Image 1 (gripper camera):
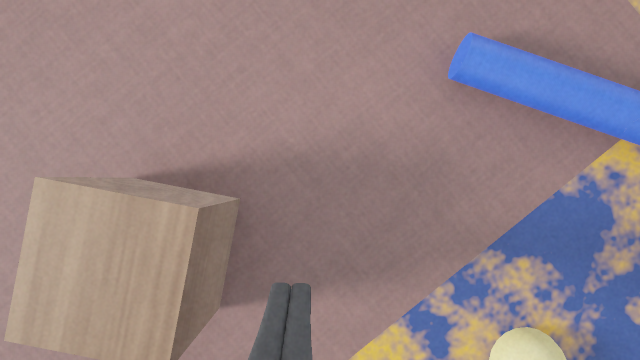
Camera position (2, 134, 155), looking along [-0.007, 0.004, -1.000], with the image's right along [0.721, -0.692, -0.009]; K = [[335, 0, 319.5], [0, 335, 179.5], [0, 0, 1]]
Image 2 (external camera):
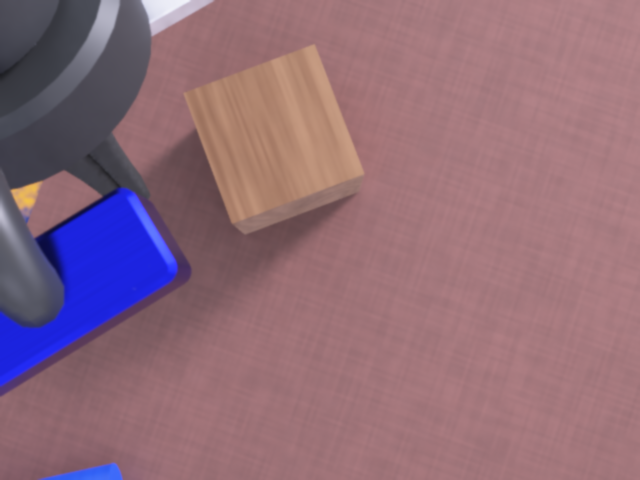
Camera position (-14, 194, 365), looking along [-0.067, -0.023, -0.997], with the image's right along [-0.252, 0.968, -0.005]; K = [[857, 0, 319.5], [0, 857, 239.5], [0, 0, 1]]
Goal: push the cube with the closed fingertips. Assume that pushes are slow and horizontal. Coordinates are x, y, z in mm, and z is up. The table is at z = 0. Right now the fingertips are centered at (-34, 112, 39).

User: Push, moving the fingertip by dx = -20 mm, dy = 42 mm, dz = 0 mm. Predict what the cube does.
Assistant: It slides, and turns counterclockwise by about 10° (seen from above).

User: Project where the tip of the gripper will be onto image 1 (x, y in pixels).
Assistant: (168, 247)

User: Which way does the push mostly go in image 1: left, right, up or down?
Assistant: left

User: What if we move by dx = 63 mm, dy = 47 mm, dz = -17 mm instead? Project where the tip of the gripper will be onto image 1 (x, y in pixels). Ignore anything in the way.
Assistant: (327, 85)

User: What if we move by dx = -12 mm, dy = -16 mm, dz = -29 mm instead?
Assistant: (302, 318)

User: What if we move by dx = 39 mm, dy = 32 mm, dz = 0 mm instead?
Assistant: (308, 152)

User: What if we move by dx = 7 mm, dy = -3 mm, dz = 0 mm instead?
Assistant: (310, 288)

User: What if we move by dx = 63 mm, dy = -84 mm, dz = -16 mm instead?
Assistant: (559, 326)

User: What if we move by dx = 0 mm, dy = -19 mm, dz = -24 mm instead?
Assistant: (327, 308)
